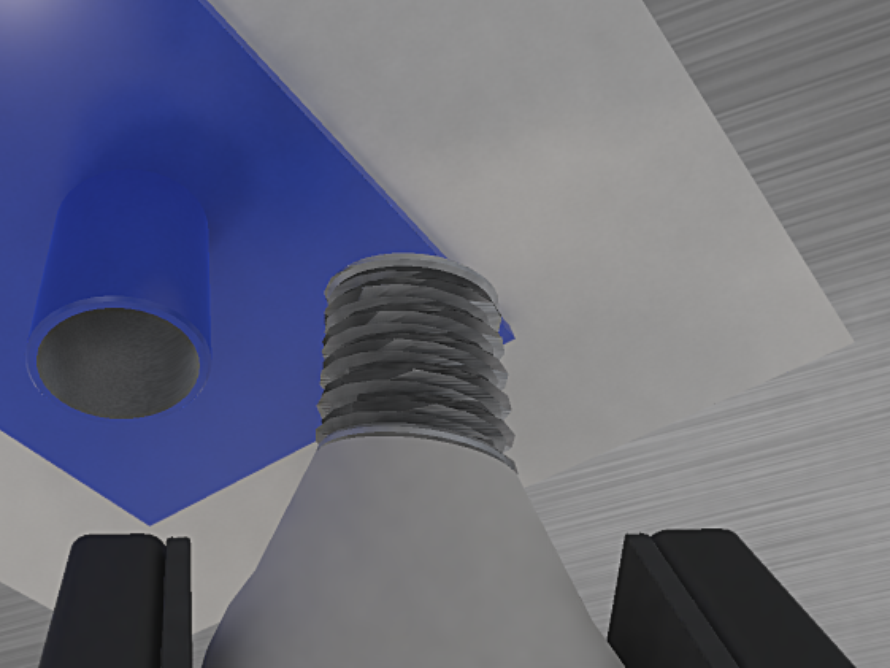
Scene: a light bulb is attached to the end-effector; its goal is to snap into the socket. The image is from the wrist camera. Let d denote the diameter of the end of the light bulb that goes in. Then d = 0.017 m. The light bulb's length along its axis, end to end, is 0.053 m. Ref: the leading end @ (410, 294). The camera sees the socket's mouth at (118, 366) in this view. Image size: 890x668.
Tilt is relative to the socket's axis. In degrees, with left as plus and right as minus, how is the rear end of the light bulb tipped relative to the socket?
+11.4°
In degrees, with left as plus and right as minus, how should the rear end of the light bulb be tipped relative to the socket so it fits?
-11.4°
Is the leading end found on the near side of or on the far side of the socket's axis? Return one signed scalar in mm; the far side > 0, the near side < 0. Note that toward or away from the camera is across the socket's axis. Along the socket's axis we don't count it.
-12
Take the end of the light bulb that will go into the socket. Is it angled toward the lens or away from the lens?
Toward the lens
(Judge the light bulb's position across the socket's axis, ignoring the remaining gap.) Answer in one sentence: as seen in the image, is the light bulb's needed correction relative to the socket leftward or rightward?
Its needed correction is leftward.
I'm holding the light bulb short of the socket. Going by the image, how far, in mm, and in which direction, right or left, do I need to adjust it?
31 mm, left
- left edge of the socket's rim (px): (38, 371)
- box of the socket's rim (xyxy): [36, 307, 199, 418]
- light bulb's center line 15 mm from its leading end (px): (412, 450)
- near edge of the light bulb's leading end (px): (414, 253)
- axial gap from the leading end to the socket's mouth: 4 mm
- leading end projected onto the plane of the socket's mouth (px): (401, 266)
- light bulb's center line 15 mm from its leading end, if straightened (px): (453, 426)
